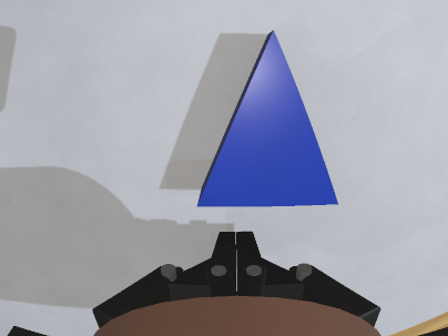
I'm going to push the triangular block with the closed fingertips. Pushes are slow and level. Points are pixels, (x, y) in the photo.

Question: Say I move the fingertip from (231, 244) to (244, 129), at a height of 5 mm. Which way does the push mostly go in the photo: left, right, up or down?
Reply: up

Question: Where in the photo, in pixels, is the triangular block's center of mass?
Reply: (268, 145)

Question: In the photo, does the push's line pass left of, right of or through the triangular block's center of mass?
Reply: Left of it

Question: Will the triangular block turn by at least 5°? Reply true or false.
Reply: true
